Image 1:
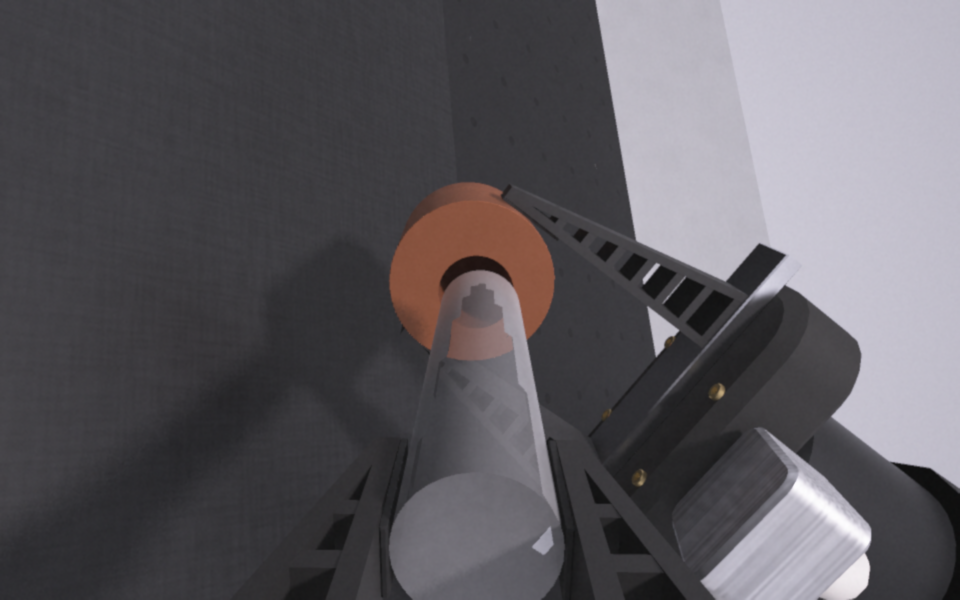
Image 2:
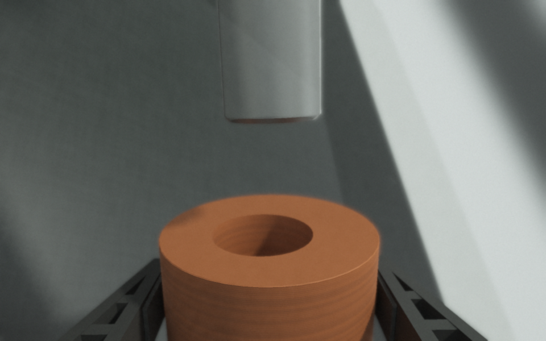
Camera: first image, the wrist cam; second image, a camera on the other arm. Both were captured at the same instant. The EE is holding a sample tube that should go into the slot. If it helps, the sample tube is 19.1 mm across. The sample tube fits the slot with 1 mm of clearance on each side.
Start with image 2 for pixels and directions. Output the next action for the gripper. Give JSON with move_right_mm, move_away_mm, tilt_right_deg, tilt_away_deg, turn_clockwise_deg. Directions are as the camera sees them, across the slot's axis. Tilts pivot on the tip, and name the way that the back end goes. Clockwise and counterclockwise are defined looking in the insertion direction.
{"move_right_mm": -2.2, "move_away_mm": -1.5, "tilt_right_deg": 1, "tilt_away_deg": -2, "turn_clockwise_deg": 0}
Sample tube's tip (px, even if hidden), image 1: (480, 307)
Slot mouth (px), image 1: (476, 292)
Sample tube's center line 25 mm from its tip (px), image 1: (479, 342)
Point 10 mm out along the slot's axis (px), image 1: (477, 302)
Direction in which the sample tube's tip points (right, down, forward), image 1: [0.00, -0.27, 0.96]
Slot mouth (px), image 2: (262, 232)
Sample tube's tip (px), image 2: (272, 119)
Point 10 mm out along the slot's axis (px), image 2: (261, 186)
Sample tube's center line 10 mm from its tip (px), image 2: (270, 66)
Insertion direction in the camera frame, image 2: [0.01, 0.97, 0.25]
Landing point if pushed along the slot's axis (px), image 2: (273, 229)
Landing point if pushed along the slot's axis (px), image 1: (476, 283)
